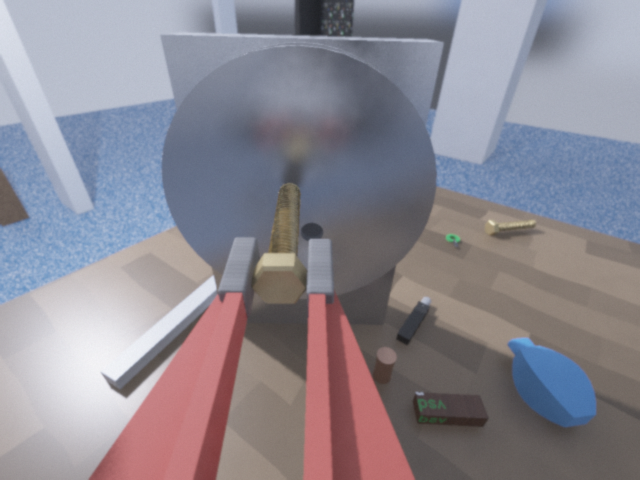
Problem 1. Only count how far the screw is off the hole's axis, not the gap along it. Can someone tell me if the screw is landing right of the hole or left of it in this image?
It's landing left of it.
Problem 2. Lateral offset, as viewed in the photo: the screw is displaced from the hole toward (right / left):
Left
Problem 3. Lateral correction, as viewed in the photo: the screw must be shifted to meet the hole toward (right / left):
Right
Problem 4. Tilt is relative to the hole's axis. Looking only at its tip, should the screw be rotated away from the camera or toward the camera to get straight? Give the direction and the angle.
Away from the camera, 2°
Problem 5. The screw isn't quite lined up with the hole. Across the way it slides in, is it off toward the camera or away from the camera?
toward
